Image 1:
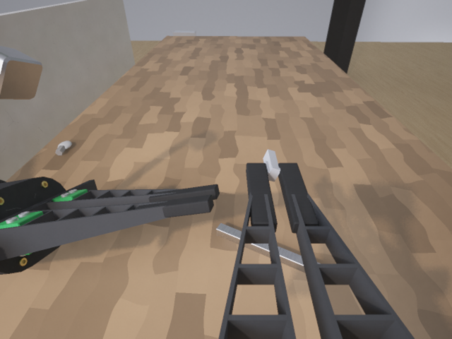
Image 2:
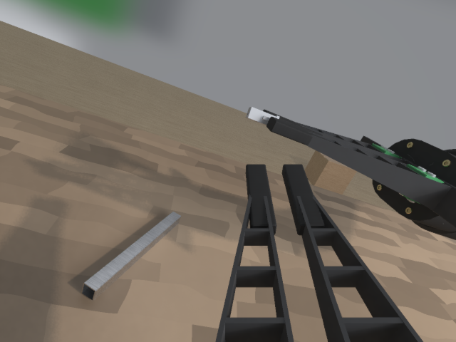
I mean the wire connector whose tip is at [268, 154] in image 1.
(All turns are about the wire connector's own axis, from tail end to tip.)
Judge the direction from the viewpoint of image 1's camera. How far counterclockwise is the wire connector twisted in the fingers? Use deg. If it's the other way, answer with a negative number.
-18
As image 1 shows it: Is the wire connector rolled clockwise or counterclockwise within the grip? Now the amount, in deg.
clockwise, 18°
